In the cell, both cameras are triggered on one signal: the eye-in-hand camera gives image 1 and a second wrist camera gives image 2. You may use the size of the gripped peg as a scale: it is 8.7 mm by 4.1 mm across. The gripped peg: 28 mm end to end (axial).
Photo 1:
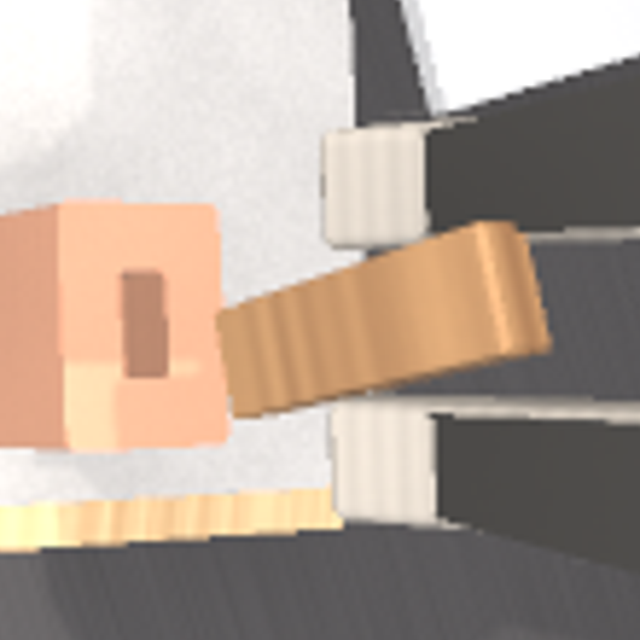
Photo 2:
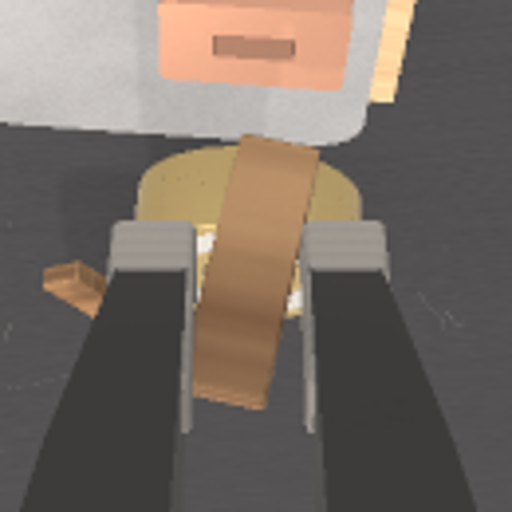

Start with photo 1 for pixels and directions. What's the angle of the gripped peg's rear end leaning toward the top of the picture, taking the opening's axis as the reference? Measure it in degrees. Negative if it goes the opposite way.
9
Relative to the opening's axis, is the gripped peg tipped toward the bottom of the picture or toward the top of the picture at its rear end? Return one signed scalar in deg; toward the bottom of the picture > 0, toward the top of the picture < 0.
-9
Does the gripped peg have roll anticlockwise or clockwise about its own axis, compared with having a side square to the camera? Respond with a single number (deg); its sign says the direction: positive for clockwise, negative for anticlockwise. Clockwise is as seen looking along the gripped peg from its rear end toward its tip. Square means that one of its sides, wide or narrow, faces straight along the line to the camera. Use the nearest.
10
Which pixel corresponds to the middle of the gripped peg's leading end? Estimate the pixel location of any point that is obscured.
(240, 364)
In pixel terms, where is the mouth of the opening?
(144, 324)
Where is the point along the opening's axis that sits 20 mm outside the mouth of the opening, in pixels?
(306, 313)
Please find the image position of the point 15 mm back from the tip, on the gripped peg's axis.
(376, 325)
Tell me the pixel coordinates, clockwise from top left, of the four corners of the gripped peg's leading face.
(214, 317), (248, 315), (266, 412), (232, 414)
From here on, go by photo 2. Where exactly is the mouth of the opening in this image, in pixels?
(253, 48)
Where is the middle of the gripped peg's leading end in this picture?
(280, 147)
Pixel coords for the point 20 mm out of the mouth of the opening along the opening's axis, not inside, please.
(241, 212)
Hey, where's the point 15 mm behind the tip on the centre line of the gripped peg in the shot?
(249, 276)
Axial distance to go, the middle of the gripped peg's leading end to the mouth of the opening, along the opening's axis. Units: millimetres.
12 mm
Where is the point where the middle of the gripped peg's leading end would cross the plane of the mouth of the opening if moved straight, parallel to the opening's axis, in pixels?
(286, 50)
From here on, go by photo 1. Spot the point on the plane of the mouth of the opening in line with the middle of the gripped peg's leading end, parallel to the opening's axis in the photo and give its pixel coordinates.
(146, 367)
